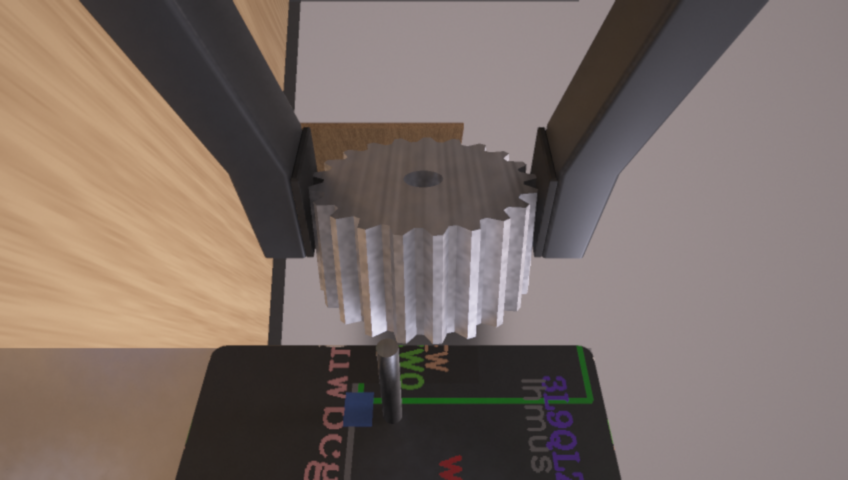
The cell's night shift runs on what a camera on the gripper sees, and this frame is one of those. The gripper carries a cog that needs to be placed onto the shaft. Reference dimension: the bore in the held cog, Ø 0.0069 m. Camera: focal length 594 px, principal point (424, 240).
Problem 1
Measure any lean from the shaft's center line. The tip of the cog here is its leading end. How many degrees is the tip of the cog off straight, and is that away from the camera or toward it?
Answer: 16°, toward the camera
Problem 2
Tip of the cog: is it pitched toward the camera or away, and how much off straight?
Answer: Toward, 16°
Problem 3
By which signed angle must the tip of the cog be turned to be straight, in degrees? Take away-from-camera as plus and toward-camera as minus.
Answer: +16°
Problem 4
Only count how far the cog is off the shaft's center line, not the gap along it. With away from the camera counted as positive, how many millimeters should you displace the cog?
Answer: 12.5 mm
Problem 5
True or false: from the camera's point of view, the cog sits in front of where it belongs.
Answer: True
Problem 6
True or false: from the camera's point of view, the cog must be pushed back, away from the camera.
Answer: True
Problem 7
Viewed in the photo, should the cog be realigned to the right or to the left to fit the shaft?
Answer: Left
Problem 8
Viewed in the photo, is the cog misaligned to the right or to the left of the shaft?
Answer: Right
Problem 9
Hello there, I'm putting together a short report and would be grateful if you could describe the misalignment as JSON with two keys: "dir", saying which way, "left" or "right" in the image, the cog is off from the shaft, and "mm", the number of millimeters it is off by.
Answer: {"dir": "right", "mm": 8.7}
